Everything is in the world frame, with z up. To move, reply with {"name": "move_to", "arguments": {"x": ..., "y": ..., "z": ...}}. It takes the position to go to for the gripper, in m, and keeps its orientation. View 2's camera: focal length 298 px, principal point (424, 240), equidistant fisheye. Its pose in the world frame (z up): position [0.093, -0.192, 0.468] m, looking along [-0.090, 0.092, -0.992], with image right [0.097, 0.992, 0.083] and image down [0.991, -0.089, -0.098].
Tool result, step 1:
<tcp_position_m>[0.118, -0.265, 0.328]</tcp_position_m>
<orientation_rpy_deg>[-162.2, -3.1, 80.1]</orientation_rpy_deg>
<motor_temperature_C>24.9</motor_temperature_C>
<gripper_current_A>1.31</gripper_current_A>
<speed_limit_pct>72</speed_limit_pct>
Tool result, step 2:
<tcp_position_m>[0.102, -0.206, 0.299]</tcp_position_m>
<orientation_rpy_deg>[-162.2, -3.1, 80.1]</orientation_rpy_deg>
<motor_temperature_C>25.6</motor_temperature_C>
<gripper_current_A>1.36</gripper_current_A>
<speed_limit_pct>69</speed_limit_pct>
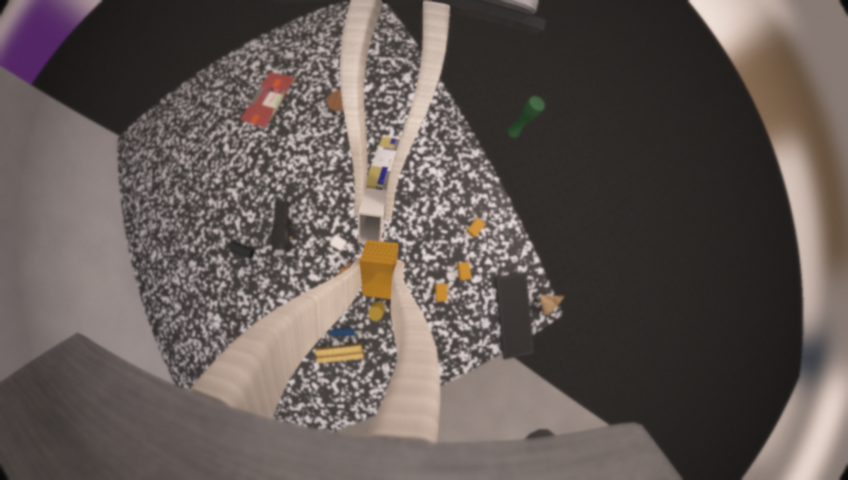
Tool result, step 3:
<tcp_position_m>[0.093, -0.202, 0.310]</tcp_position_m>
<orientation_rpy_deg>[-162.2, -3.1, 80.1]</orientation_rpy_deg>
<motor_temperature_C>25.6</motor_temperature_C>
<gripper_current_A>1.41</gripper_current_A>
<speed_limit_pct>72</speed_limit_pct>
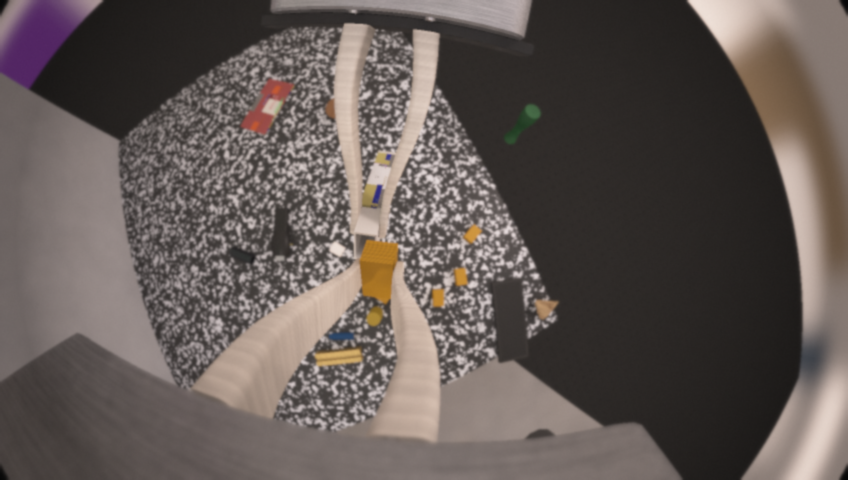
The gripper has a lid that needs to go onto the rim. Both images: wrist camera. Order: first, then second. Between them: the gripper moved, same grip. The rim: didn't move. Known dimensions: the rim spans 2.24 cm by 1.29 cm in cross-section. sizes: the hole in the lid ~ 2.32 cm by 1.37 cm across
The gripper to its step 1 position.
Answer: {"name": "move_to", "arguments": {"x": 0.118, "y": -0.265, "z": 0.328}}
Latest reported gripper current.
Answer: 1.41 A
